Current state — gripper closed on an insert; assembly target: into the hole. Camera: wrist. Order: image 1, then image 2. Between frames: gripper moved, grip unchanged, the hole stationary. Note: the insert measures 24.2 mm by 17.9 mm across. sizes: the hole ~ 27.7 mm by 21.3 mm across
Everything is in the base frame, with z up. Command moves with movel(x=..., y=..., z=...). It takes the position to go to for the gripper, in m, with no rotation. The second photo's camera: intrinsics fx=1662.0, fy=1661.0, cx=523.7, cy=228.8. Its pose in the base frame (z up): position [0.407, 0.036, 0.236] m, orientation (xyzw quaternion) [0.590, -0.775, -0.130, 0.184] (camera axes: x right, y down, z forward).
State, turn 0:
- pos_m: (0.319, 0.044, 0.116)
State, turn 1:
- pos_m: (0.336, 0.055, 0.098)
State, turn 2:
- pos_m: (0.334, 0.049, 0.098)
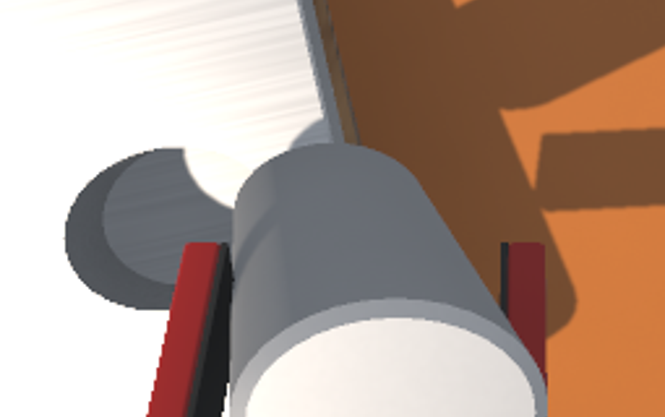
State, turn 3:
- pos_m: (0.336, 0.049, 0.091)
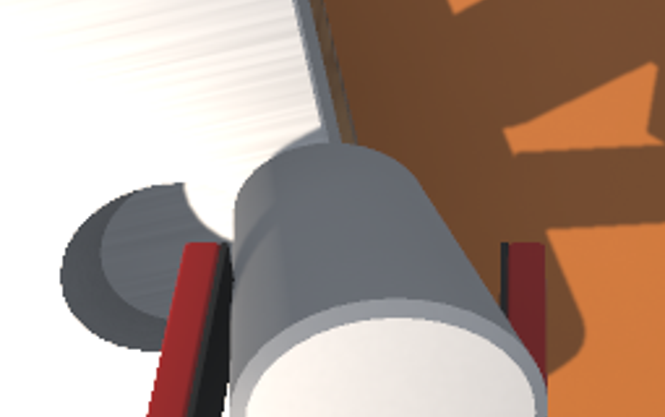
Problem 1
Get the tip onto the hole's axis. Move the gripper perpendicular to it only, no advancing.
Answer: movel(x=0.335, y=0.071, z=0.092)
